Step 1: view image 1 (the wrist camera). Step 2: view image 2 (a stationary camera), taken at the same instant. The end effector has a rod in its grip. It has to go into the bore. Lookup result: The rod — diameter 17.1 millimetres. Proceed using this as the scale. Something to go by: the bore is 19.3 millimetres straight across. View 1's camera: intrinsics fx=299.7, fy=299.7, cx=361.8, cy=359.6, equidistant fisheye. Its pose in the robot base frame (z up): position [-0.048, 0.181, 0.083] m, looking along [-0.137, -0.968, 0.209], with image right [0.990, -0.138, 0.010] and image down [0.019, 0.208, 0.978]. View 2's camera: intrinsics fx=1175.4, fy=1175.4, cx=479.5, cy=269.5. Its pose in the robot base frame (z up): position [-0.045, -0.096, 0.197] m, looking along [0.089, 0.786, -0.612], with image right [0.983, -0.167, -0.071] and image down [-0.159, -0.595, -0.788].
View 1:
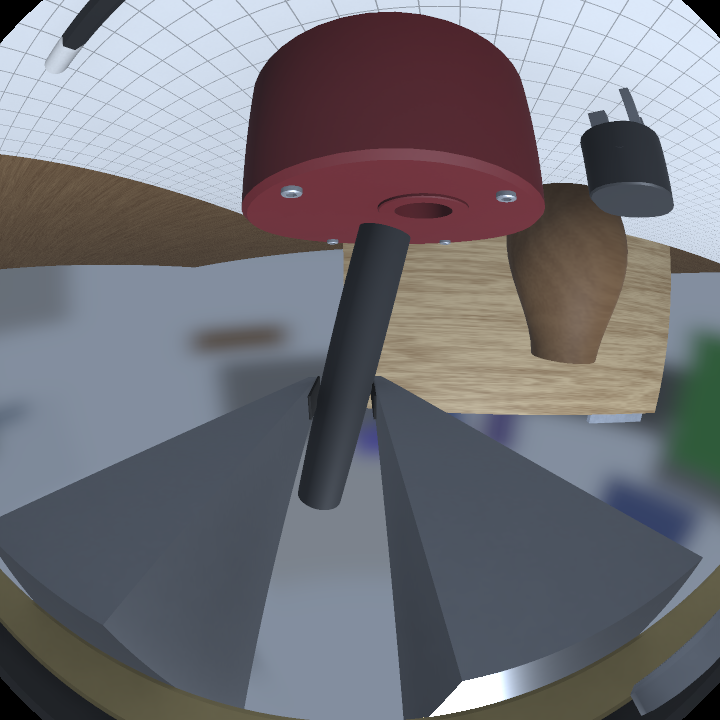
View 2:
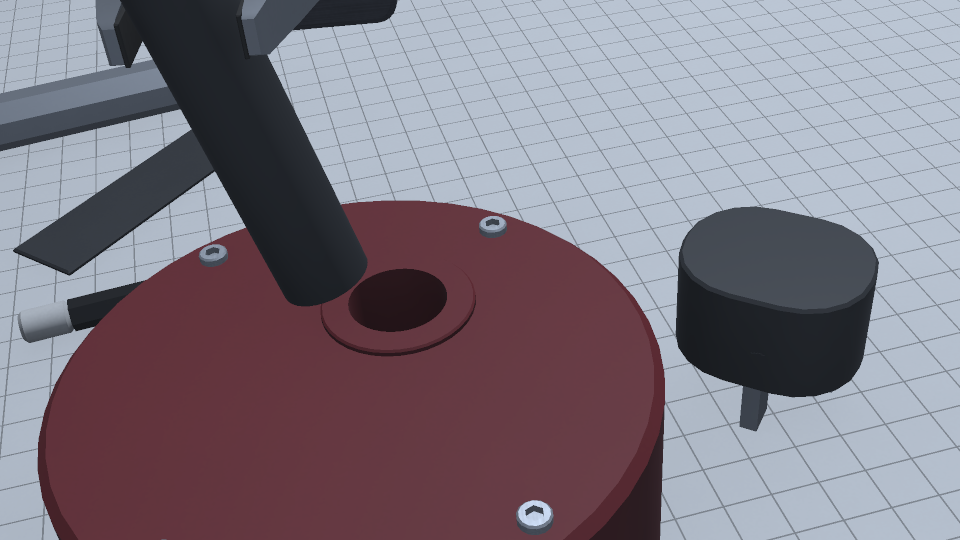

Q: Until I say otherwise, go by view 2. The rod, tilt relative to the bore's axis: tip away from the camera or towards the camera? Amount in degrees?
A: Towards, 4.1 degrees
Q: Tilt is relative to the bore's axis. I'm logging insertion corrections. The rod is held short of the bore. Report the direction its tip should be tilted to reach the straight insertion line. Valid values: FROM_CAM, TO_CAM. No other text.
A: FROM_CAM
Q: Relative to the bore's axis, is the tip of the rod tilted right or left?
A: Right
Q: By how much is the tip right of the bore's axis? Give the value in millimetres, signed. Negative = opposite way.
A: -13
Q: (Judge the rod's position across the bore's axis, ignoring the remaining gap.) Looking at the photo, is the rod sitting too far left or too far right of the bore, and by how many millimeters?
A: Too far left, 13 mm
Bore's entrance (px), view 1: [423, 211]
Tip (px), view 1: [385, 232]
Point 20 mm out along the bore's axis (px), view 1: [424, 269]
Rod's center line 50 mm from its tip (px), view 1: [347, 378]
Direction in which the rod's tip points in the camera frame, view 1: [0.24, -0.95, -0.17]
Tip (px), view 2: [325, 276]
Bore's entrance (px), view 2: [397, 299]
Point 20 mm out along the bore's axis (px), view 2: [385, 214]
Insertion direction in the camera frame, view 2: [0.07, 0.79, 0.61]
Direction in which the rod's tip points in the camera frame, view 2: [0.32, 0.76, 0.56]
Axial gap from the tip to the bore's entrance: 8 mm
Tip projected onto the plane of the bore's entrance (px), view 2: [331, 306]
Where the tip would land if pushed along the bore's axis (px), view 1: [384, 210]
